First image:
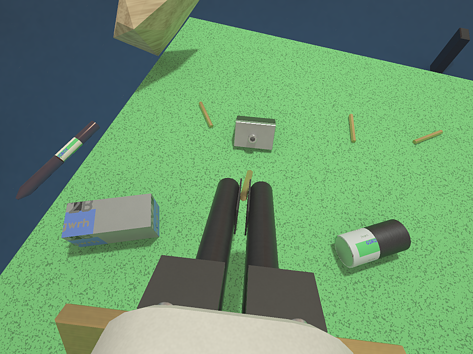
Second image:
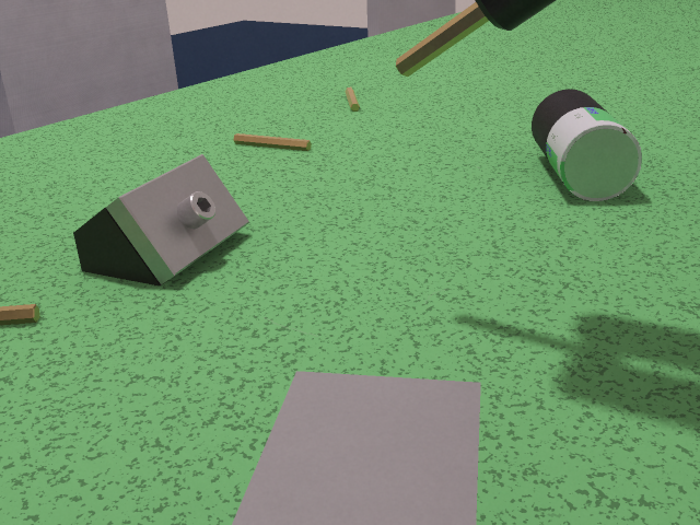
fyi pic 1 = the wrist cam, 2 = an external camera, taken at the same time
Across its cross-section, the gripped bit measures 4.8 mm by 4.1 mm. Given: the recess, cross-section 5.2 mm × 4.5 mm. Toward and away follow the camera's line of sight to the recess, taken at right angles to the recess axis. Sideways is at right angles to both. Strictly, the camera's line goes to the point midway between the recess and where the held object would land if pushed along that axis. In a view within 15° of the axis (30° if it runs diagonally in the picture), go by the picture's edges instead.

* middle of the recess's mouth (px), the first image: (252, 139)
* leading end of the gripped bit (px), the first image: (250, 172)
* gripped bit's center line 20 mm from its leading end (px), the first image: (246, 185)
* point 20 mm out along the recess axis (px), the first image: (252, 146)
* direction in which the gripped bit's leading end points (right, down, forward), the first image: [0.16, -0.44, 0.88]
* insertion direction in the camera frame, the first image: [0.08, -0.45, 0.89]
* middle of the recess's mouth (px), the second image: (204, 204)
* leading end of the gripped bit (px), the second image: (401, 68)
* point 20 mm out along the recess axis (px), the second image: (249, 172)
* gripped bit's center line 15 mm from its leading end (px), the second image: (452, 32)
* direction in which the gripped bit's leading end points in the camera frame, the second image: [-0.69, 0.36, 0.63]
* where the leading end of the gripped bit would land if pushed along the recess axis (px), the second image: (205, 206)
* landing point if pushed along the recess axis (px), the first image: (252, 139)
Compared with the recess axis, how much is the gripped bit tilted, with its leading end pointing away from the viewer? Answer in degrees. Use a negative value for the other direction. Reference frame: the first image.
0
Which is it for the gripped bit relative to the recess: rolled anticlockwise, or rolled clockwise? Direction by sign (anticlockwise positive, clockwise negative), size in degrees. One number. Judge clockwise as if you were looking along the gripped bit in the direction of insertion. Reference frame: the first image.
0
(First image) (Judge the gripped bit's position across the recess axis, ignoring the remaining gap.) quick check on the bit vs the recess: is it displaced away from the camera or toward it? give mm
away from the camera, 0.7 mm
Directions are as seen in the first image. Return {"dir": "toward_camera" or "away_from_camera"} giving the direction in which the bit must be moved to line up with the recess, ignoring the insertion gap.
{"dir": "toward_camera"}
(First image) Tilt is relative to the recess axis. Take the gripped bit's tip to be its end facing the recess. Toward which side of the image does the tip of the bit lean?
Right
